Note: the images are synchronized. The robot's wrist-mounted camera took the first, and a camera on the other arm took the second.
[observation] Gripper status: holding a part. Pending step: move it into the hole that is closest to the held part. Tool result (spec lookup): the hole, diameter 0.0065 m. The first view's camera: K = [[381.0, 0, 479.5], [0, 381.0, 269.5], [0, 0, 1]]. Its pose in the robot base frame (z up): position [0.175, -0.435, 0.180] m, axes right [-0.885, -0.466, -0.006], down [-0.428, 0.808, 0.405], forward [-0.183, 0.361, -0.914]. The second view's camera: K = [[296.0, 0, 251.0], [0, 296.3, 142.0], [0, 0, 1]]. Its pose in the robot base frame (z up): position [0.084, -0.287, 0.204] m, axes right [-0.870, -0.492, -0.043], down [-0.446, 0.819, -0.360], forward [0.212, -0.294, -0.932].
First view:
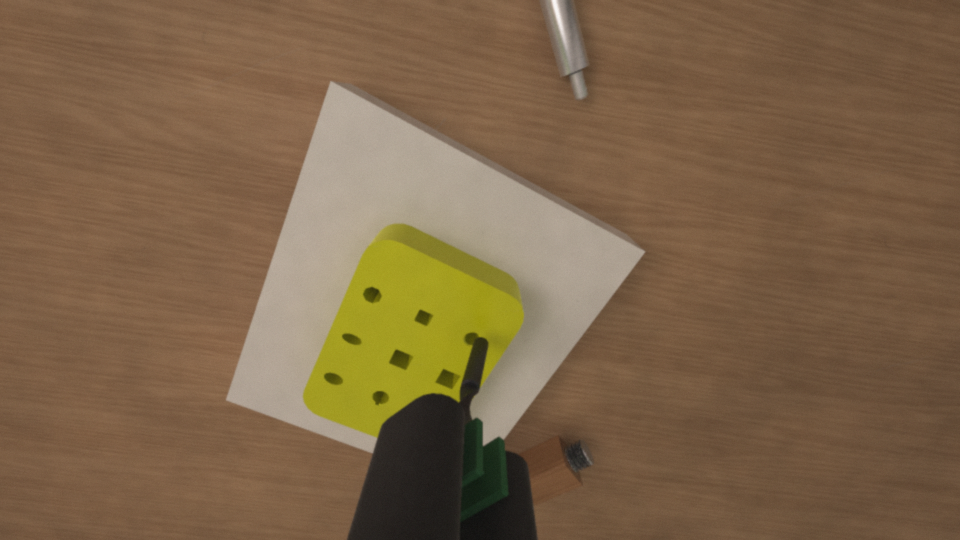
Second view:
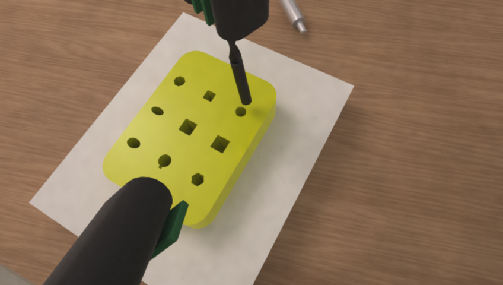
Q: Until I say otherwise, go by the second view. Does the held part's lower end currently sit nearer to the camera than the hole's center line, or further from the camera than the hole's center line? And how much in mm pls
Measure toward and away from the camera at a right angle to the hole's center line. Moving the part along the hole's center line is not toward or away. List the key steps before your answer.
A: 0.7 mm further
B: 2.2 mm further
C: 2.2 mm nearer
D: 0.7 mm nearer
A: The second view: leading end at (246,101), hole at (240,111)
The first view: leading end at (481,343), hole at (472,339)
Let g be the gap along the axis, d the offset away from the second view's camera, and s the offset to the right in the second view
s ≈ 4.2 mm
In the second view it looks 5.1 mm out along the axis: 0.46 g + 0.89 d - 0.02 s = 5.1
In the first view it looks 1.4 mm out along the axis: 0.56 g - 0.81 d - 0.17 s = 1.4
Solving: g = 7.0 mm, d = 2.2 mm
=> B
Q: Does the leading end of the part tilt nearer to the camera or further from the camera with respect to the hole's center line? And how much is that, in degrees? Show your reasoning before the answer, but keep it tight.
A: Leading end at (246,101)
30 mm back along its center line: (237,64)
If it were straight, that would be at (243,71)
The difference has a component of 8.5 px further from the camera
At about 1.71 px/mm, that's 8.5 / 1.71 = 5.0 mm
Its tail end leans asin(5.0 / 30) = 10° that way, so its leading end points nearer to the camera
=> Nearer, 10°
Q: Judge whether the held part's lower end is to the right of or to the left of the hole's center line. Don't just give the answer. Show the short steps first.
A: Leading end at (246,101), hole at (240,111)
Gap along the axis ≈ 6.9 mm
Pushed straight in, it lands at (247,107)
Its miss has a component of 7.0 px to the right
Scale that way ≈ 1.66 px/mm
Offset = 7.0 / 1.66 = 4.2 mm
=> Right
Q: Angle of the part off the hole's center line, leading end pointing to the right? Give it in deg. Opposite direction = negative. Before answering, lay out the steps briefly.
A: Leading end at (246,101)
30 mm back along its center line: (237,64)
If it were straight, that would be at (243,71)
The difference has a component of 5.0 px to the left
At about 2.04 px/mm, that's 5.0 / 2.04 = 2.5 mm
Its tail end leans asin(2.5 / 30) = 5° that way, so its leading end points to the right
=> 5
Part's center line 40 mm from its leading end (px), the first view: (466,402)
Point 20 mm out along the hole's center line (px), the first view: (470,370)
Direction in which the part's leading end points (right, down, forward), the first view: [0.11, -0.26, 0.96]
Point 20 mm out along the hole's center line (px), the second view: (238,94)
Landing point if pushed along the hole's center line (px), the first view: (481,333)
